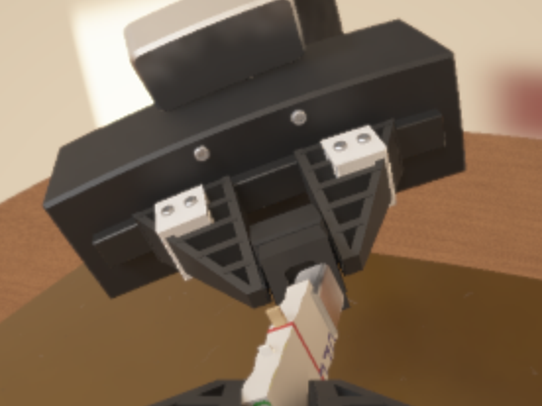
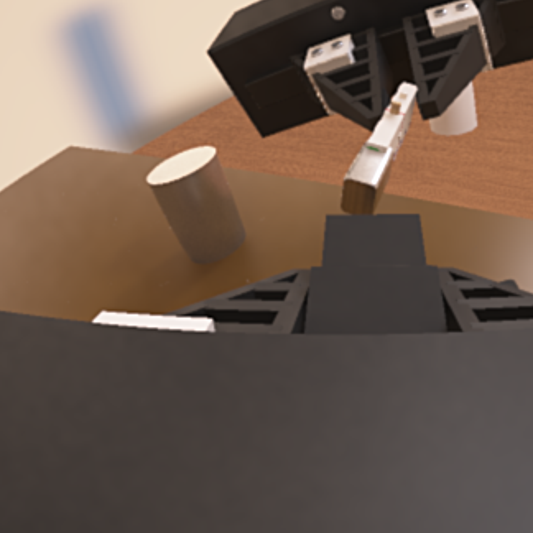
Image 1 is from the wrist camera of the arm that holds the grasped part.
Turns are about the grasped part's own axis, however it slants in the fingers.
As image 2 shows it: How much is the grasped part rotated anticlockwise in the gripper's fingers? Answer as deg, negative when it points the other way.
-28.3
